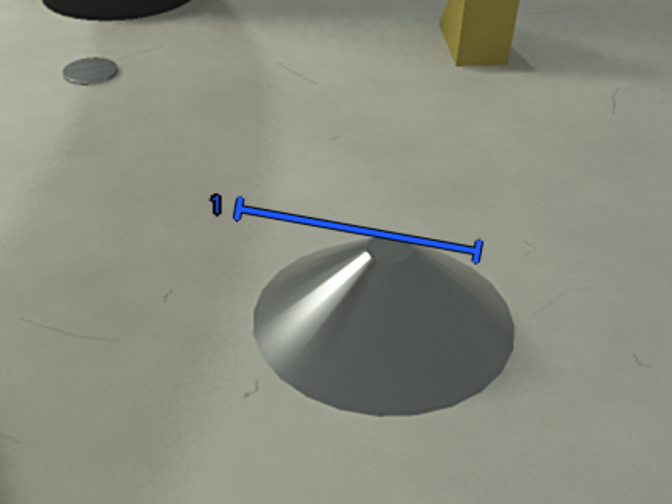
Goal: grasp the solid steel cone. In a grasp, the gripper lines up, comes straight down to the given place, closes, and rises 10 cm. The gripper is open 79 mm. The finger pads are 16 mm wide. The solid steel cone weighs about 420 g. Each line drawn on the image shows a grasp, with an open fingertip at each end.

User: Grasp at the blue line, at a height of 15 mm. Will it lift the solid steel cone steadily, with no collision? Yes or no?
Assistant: No
